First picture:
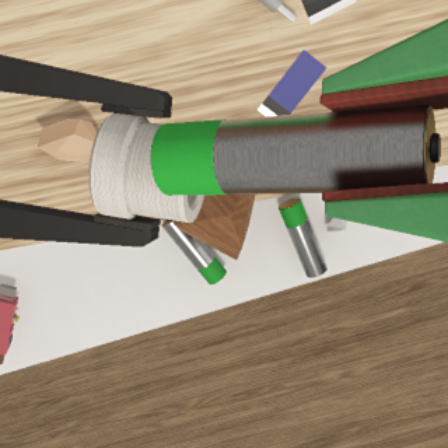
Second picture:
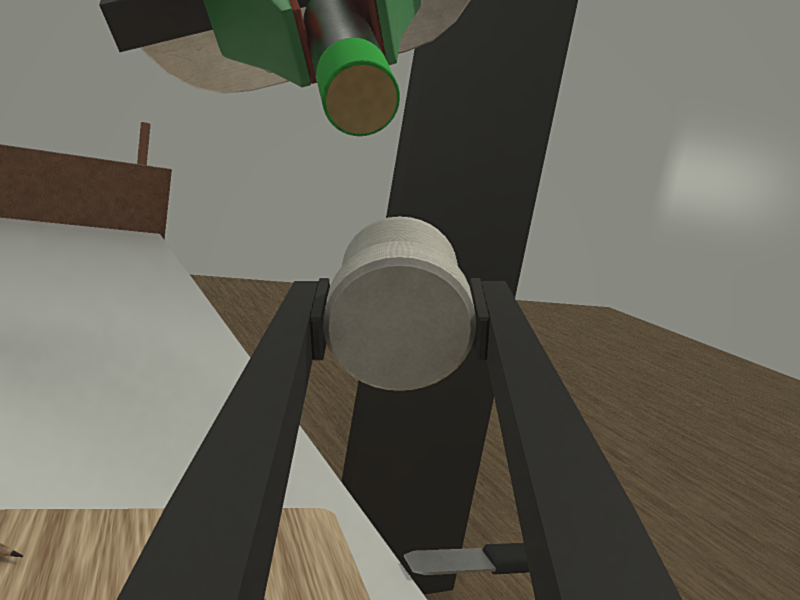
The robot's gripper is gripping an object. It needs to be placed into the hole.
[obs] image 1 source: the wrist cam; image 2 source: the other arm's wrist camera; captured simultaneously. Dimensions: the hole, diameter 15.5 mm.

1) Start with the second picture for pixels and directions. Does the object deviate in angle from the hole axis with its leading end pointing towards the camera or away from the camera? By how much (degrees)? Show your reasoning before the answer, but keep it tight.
Leading end at (361, 100)
50 mm back along its center line: (333, 21)
If it were straight, that would be at (371, 59)
The difference has a component of 35.9 px towards the camera
At about 4.38 px/mm, that's 35.9 / 4.38 = 8.2 mm
Its back end leans asin(8.2 / 50) = 9° that way, so its leading end points away from the camera
So: Away, 9 degrees
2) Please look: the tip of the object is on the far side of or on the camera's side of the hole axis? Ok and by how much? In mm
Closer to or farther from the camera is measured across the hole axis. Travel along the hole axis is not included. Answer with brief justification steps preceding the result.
The second picture: leading end at (361, 100), hole at (399, 271)
The first picture: leading end at (166, 159), hole at (197, 176)
Let g be the gap along the axis, d the offset away from the second picture's camera, and s the offset to the right in the second picture
s ≈ -9.6 mm
In the second picture it looks 31.0 mm out along the axis: 0.42 g - 0.9 d - 0.07 s = 31.0
In the first picture it looks -6.6 mm out along the axis: 0.97 g + 0.24 d + 0.05 s = -6.6
Solving: g = 1.8 mm, d = -32.8 mm
So: Camera's side, 32.8 mm
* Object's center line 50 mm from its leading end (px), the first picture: (431, 148)
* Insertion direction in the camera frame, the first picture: [-0.95, -0.17, 0.26]
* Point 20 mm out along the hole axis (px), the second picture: (399, 234)
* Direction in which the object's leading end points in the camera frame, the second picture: [0.18, 0.60, -0.78]
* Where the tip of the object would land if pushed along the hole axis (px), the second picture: (361, 102)
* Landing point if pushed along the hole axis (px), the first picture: (158, 158)
